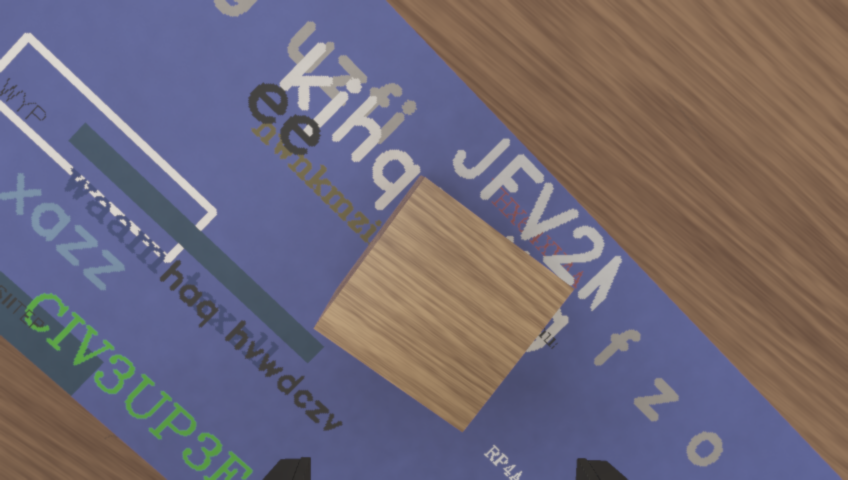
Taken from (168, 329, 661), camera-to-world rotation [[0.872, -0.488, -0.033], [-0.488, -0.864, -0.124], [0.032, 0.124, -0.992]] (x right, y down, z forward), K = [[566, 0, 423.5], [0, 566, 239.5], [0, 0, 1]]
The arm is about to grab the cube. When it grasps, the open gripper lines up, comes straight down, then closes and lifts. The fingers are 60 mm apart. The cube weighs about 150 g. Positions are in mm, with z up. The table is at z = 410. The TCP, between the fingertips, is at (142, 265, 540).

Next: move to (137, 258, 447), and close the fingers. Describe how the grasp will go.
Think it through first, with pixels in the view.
Open fingertips: (347, 365) and (500, 366)
Their height above the table: 37 mm
Way in: clear.
The fingers overlap it by 26 mm from their tips.
They meet a corner or a slope.
That's too steep for friction to hold.
Answer: It slips out as the fingers close.
